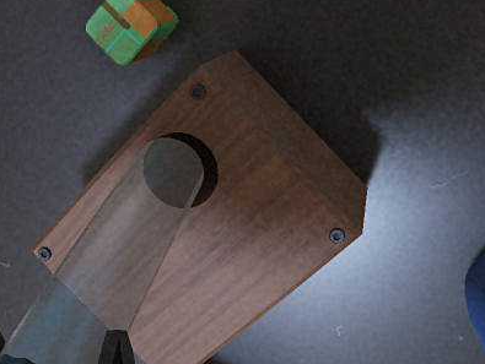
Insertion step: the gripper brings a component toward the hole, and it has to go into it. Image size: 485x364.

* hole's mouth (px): x=180, y=170
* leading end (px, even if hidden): x=171, y=167
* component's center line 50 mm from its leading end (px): x=115, y=261
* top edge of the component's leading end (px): x=167, y=139
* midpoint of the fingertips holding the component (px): x=53, y=335
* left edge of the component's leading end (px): x=141, y=167
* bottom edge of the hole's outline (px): x=182, y=208
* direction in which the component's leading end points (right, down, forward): [0.10, -0.45, 0.89]
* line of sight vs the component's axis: 33°
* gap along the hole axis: 0.40 cm
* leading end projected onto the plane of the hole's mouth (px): x=175, y=164
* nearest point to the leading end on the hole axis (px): x=176, y=174

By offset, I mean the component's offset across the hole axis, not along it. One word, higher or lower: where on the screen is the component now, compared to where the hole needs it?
higher

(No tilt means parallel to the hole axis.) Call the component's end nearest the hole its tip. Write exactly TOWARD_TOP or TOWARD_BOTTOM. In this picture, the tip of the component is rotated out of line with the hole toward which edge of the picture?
TOWARD_TOP

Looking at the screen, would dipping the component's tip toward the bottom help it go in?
Yes

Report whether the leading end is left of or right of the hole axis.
left
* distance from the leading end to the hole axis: 0.26 cm
